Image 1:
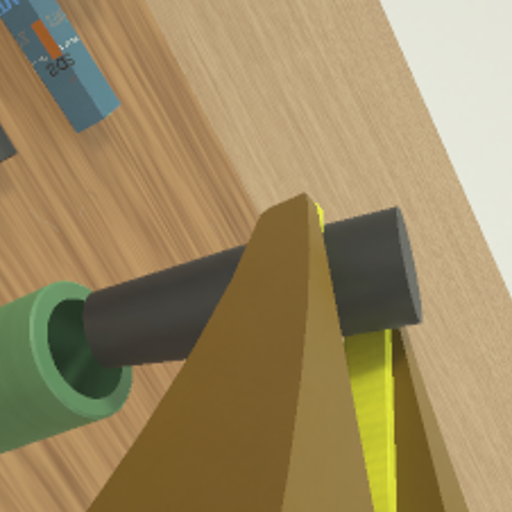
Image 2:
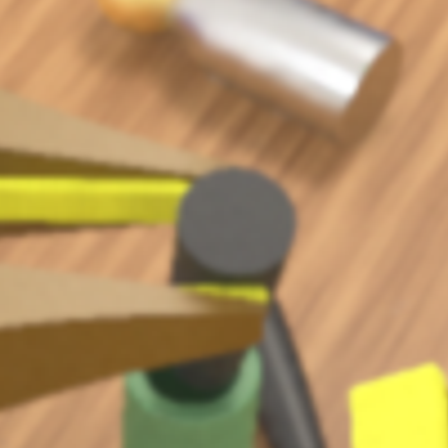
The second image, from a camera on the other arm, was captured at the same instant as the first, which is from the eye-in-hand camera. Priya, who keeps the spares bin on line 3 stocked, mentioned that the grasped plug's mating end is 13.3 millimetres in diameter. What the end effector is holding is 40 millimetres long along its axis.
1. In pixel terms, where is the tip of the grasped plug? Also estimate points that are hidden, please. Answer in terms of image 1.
[102, 330]

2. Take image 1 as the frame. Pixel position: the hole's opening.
[86, 348]

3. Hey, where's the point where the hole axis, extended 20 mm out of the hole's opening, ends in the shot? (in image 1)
[211, 299]

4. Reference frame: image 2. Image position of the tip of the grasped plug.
[206, 354]

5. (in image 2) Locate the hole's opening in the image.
[191, 366]

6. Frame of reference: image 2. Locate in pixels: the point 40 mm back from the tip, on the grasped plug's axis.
[236, 220]

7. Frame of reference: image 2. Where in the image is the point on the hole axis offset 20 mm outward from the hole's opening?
[196, 270]

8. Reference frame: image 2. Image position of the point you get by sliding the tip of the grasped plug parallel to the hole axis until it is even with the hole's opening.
[205, 365]

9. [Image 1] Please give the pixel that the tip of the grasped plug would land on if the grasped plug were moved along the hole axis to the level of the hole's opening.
[88, 335]

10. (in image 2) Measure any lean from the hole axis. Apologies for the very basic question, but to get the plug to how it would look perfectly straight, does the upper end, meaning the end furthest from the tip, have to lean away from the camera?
Yes

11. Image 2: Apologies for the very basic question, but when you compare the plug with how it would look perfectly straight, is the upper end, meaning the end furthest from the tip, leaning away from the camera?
No

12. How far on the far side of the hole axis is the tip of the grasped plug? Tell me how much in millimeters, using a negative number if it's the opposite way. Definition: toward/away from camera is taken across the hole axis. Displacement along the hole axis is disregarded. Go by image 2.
+0.3

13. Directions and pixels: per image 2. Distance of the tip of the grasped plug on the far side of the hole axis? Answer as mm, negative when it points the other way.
+0.3

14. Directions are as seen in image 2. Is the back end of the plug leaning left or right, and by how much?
Right, 3°

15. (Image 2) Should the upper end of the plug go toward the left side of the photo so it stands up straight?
Yes

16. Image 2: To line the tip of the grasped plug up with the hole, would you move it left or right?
left

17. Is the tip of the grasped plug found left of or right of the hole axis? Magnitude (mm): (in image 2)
right, 1.9 mm

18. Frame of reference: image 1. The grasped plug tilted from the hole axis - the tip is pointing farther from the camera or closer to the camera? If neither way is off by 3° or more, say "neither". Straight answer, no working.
closer

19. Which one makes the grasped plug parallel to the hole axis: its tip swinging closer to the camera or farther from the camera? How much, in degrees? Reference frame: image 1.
farther, 12°
